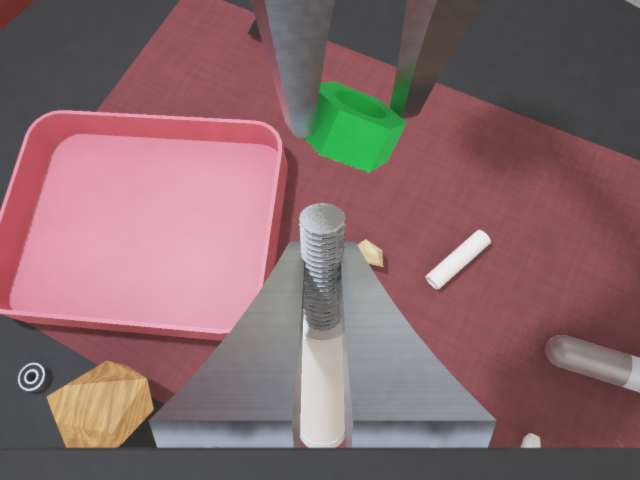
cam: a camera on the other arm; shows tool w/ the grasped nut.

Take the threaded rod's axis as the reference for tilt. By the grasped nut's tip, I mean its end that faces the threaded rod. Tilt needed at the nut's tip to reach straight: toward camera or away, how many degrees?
Away, 11°
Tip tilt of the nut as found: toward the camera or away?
As found, the tip is tilted 11° toward the camera.
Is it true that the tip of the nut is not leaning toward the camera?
No
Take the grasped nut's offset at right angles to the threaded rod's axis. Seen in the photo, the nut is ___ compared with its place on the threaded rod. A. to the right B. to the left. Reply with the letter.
A
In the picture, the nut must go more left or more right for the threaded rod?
More left
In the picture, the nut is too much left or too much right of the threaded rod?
Too much right
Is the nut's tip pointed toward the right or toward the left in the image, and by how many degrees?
Toward the left, 22°
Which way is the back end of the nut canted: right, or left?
It's canted right.
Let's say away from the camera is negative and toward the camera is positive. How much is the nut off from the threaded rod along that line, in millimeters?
+1.6 mm
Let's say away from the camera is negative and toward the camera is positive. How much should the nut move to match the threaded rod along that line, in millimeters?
-1.6 mm
